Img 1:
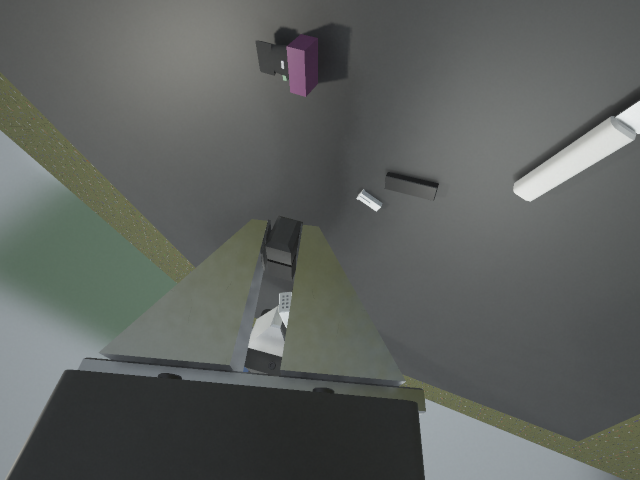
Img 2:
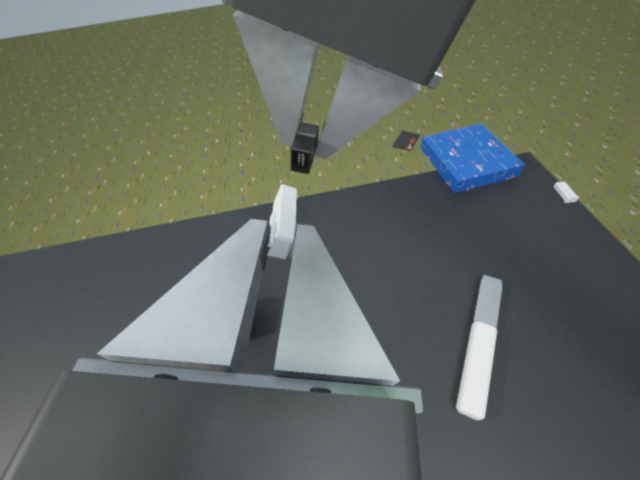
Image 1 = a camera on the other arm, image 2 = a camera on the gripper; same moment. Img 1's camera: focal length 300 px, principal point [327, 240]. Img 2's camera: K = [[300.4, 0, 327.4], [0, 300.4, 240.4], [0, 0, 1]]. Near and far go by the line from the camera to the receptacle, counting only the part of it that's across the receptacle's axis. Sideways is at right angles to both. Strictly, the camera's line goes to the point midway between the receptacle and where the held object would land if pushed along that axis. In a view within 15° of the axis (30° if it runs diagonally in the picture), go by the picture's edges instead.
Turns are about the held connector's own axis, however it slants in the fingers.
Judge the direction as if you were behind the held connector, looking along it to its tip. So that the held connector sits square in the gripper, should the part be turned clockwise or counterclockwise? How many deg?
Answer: counterclockwise, 18.5°
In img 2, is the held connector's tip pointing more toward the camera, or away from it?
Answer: away
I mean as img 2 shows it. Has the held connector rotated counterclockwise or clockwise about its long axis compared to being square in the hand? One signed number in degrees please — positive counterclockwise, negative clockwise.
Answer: -18.5
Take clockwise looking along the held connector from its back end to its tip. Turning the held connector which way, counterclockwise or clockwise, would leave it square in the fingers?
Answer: counterclockwise
